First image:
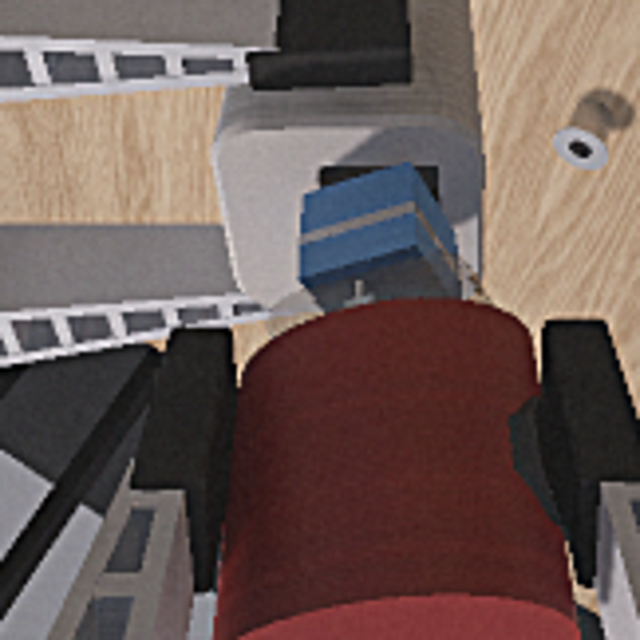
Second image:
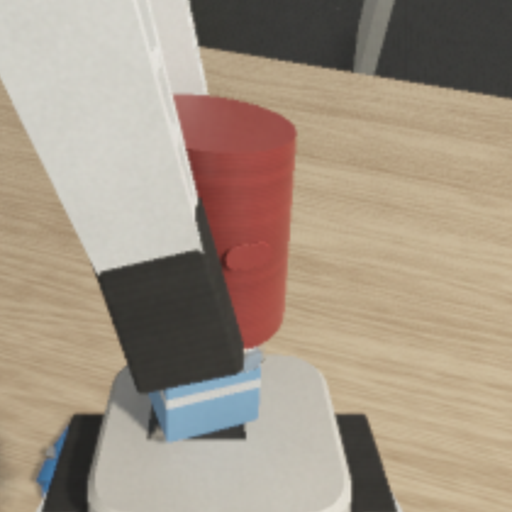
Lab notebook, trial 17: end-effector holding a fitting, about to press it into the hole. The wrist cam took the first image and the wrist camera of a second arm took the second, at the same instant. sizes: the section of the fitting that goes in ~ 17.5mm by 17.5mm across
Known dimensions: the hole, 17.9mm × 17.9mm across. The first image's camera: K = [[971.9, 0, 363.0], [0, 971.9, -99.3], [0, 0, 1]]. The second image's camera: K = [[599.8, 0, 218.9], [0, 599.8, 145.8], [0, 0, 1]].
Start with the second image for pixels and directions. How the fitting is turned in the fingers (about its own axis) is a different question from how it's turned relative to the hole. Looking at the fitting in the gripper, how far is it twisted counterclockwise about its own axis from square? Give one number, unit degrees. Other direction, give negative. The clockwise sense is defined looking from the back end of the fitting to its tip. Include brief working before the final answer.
Across its tip, its midline runs from (155, 411) to (237, 391)
Square in the fingers, that would run from (154, 399) to (240, 403)
So it's rolled about 23° counterclockwise
Answer: 23
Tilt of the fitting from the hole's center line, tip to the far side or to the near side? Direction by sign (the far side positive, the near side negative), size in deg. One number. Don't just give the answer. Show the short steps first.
If it were straight, the fitting would be seen about 48° from end-on
It's seen about 50° from end-on
Its back end leans 50 - 48 = 2° to the far side, so its tip points to the near side
Answer: -2
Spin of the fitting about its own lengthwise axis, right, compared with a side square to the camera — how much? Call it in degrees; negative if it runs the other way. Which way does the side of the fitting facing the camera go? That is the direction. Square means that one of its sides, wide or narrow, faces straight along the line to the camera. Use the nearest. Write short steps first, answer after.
Across its tip, its midline runs from (155, 411) to (237, 391)
Square to the camera, that would run from (154, 400) to (240, 401)
So it's rolled about 20° right
Answer: 20
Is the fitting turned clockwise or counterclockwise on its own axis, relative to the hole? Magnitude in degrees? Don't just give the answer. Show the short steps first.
Across its tip, its midline runs from (155, 411) to (237, 391)
Matched to the hole, that would run from (154, 400) to (240, 402)
So it's rolled about 21° counterclockwise
Answer: counterclockwise, 21°
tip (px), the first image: (380, 211)
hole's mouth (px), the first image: (380, 207)
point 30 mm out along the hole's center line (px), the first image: (376, 398)
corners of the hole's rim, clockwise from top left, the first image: (316, 166), (438, 165), (440, 246), (326, 247)
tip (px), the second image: (197, 401)
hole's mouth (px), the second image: (197, 404)
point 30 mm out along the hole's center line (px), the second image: (195, 266)
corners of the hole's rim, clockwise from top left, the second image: (156, 372), (242, 372), (246, 440), (146, 440)
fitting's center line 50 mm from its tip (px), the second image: (203, 153)
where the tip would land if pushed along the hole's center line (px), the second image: (197, 404)
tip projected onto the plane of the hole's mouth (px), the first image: (380, 207)
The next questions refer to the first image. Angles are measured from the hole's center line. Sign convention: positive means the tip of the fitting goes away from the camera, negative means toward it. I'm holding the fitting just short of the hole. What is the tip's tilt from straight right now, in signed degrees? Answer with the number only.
-2
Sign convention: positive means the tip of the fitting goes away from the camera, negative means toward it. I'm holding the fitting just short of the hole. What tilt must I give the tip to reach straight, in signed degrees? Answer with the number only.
2
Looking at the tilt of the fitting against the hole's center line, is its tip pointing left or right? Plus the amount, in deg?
left, 2°
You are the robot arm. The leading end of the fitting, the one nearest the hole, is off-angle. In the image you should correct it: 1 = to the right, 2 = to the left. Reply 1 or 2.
1
